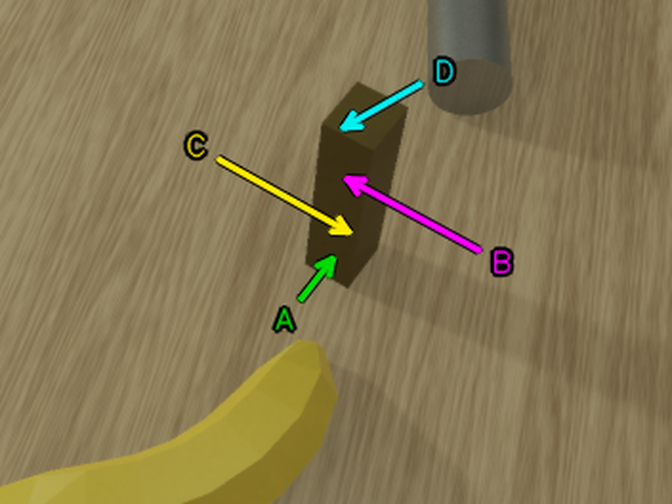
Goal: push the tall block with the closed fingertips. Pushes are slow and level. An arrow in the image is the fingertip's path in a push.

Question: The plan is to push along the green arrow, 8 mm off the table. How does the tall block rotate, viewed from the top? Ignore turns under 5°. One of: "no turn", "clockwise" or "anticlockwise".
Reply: no turn

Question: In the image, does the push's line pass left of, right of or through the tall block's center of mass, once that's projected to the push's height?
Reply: Through it

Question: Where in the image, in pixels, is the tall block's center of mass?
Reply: (352, 192)

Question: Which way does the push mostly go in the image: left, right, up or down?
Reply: up
